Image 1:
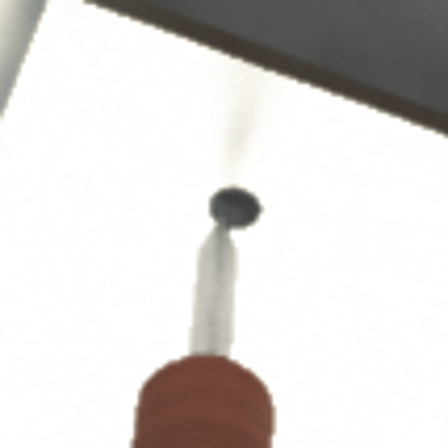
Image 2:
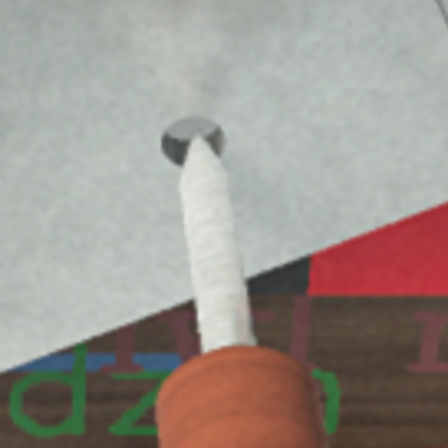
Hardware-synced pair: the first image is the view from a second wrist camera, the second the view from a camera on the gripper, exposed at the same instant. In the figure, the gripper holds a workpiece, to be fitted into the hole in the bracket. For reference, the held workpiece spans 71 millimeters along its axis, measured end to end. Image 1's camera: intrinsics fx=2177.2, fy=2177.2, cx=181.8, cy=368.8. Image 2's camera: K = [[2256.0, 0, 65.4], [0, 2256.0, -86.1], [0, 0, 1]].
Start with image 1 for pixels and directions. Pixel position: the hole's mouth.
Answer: (234, 208)

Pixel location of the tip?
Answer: (220, 219)

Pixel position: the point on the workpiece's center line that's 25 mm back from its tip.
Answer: (205, 409)

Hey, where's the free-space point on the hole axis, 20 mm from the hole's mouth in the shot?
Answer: (212, 372)

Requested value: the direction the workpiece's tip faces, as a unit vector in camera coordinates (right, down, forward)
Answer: [0.06, -0.60, 0.80]

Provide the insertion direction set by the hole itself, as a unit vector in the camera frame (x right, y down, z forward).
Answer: [0.10, -0.66, 0.74]

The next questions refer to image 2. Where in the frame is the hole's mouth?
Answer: (193, 142)

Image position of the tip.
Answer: (196, 132)

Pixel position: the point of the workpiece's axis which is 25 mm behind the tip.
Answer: (237, 401)

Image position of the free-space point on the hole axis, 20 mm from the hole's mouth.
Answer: (216, 332)

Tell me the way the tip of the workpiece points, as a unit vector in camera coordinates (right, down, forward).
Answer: [-0.05, -0.59, 0.80]

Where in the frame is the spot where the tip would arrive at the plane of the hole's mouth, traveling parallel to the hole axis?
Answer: (196, 127)

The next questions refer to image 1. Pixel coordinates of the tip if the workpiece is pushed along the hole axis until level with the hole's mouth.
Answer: (221, 215)

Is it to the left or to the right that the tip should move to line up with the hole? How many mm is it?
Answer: right, 1.0 mm

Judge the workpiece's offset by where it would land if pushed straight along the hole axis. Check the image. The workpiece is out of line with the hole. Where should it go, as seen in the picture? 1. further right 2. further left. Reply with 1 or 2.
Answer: 1

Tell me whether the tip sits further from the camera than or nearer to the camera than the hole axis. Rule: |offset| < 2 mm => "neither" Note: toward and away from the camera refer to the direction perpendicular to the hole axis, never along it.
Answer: neither

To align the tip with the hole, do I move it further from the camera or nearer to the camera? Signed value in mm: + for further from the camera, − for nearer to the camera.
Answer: -0.9

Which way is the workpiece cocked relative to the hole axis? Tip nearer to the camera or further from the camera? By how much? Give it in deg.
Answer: further, 4.8°

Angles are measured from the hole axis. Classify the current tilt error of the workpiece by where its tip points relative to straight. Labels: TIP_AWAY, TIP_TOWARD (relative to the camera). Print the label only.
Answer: TIP_AWAY

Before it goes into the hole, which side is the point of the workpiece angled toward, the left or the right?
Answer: It's angled toward the left.

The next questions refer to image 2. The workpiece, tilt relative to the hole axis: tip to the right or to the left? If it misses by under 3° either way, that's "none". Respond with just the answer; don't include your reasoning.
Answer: none
